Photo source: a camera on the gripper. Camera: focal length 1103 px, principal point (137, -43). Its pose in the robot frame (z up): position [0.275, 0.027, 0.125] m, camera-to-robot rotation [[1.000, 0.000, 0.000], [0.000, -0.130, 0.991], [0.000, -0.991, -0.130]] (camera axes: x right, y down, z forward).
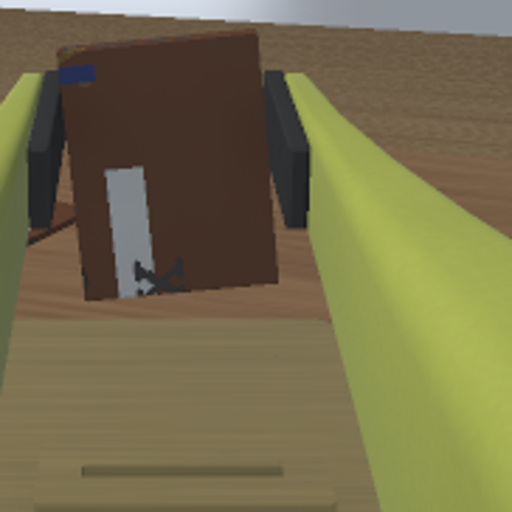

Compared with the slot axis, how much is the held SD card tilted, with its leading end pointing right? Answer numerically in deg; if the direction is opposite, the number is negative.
5.7
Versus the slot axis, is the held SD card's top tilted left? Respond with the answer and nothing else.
Yes
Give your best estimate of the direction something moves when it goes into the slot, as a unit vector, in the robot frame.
[0.00, 0.00, -1.00]
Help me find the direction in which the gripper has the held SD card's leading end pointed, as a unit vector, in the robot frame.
[0.10, 0.03, -0.99]
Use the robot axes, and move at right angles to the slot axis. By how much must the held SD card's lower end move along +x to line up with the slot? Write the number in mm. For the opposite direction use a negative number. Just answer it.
0.0
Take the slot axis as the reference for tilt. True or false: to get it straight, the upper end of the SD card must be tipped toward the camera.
False
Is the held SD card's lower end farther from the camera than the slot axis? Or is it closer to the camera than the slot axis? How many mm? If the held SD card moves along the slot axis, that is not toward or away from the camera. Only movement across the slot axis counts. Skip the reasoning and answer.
Farther, 6.4 mm
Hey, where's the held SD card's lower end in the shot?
(181, 289)
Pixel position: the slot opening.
(182, 471)
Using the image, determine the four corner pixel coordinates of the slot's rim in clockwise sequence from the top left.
(82, 465), (282, 465), (284, 477), (81, 477)
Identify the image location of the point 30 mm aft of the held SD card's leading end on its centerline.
(158, 55)
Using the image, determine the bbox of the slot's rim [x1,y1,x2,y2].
[81, 465, 284, 477]
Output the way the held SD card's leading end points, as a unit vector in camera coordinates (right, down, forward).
[0.10, 0.98, 0.16]
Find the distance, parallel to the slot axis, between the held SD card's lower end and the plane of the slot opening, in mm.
20.1 mm
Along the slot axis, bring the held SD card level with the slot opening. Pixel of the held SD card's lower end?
(181, 441)
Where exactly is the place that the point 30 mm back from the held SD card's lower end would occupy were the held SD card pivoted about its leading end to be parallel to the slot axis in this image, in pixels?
(183, 52)
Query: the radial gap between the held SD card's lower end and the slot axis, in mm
6.4 mm
